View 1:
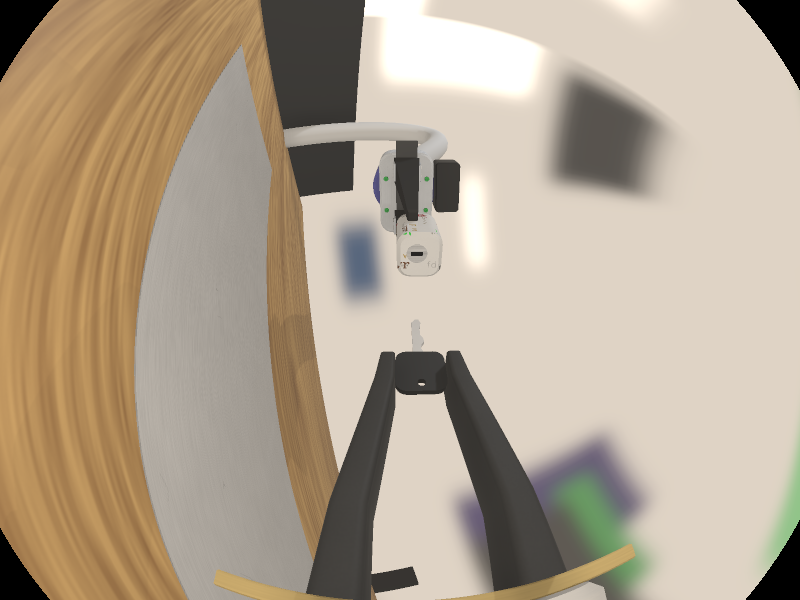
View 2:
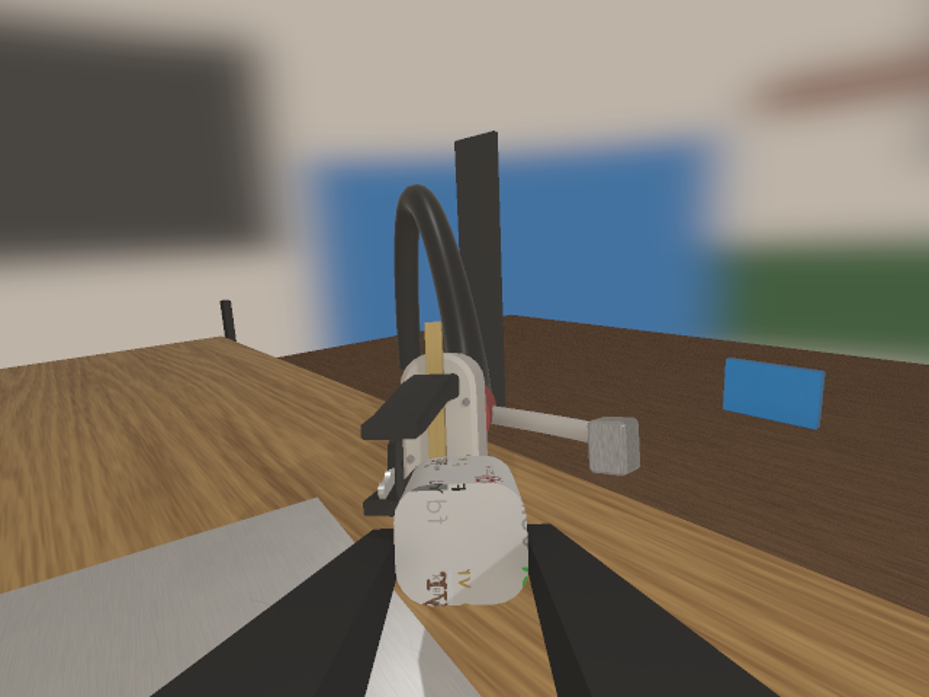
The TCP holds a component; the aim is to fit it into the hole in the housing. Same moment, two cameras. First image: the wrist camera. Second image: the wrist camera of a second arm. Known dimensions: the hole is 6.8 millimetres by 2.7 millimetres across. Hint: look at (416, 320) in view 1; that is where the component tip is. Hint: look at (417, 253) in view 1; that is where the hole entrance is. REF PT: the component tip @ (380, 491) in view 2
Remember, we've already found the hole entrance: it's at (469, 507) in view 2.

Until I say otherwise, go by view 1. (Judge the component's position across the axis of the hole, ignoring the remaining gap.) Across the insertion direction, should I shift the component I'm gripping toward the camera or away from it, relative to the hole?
I should shift it toward the camera.
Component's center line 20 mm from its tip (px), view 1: (418, 345)
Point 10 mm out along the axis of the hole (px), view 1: (418, 262)
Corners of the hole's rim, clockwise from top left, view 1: (411, 251), (422, 251), (422, 255), (411, 255)
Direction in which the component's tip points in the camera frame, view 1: [-0.01, -0.61, 0.79]
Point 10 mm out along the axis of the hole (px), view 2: (469, 498)
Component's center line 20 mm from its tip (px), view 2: (389, 478)
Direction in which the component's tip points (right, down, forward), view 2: [-0.02, -0.02, -1.00]
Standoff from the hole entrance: 24.8 mm
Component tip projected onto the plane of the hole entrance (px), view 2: (366, 513)
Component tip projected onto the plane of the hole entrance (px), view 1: (414, 295)

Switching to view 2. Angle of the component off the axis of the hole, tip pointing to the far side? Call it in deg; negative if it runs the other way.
0

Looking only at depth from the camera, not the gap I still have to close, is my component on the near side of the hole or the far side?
It's on the far side.

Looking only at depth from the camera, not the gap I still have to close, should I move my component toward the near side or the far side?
Toward the near side.
